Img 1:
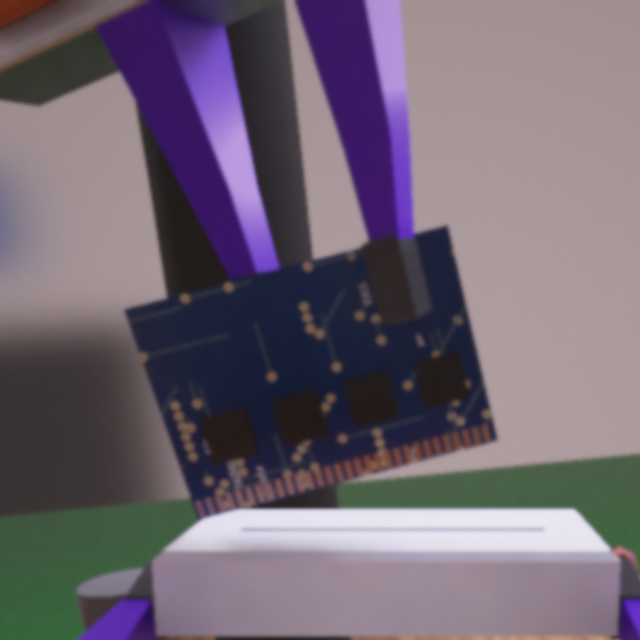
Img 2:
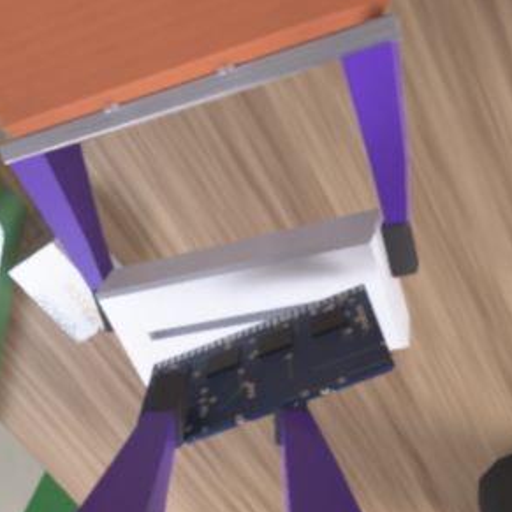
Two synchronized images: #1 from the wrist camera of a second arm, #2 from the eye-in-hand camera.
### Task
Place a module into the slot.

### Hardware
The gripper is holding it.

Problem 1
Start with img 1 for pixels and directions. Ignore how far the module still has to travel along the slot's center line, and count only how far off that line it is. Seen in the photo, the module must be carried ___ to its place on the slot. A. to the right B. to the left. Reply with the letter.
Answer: A

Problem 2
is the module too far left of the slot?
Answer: yes

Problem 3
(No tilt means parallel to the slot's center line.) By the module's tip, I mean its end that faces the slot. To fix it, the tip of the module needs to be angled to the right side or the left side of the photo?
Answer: It needs to be angled to the left side.

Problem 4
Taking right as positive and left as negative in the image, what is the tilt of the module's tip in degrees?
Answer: 14.6°

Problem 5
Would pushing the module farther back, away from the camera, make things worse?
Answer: No

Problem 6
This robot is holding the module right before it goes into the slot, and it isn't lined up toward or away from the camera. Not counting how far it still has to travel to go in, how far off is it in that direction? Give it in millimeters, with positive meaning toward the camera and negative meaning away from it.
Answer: +3 mm

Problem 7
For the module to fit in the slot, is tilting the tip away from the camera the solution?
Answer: No
